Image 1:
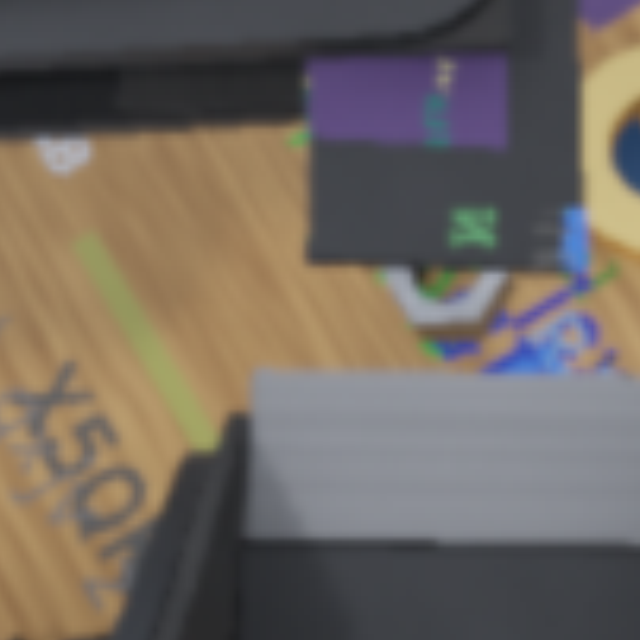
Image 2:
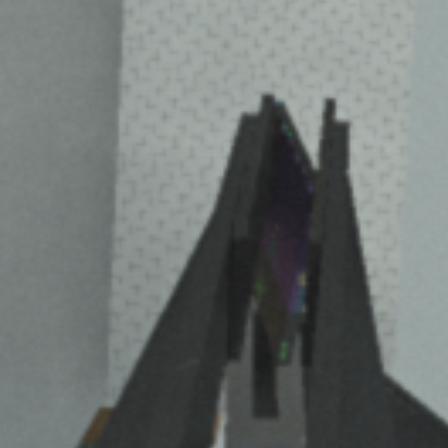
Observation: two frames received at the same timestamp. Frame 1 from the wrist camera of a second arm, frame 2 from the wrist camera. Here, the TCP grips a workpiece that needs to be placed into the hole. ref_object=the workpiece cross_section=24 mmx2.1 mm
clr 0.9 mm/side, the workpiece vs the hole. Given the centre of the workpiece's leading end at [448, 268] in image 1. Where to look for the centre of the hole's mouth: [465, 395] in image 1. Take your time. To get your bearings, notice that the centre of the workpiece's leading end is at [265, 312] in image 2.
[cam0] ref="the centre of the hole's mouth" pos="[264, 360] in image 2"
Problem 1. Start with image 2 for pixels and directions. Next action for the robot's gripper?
Tilt the workpiece's back end 6.0° left and 2.0° away from the camera, pivoting on its leading end. Turn it 12.7° clockwise, as seen from its back end. Shift the workpiece 1.9 mm away from the camera. Then guide it straight in.

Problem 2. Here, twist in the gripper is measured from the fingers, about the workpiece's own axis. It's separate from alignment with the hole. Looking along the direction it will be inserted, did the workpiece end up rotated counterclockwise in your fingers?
Yes

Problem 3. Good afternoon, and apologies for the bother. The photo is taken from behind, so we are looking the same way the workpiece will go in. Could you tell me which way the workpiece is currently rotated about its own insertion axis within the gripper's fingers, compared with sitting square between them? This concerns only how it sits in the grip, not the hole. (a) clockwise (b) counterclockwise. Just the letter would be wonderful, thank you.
b
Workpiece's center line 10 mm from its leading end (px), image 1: [446, 157]
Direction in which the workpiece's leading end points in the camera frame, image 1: [0.03, 0.97, -0.26]
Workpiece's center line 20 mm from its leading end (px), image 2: [284, 209]
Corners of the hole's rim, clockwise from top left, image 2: [252, 310], [274, 309], [278, 418], [252, 418]
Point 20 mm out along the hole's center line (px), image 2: [269, 260]
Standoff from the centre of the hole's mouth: 11.5 mm
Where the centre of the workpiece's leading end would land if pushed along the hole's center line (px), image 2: [262, 368]
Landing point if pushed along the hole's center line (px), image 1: [443, 396]

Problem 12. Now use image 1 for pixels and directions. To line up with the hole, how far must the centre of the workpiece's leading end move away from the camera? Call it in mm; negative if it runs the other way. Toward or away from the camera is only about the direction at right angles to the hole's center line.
-0.4

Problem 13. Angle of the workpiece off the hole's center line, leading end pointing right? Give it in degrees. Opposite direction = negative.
+2.6

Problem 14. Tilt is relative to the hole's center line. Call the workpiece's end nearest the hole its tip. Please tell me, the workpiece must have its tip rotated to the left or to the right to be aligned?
To the left.

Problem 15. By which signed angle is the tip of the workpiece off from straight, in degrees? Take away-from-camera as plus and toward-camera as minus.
+5.8°

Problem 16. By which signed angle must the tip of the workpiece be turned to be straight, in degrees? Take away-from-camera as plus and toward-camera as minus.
-5.8°
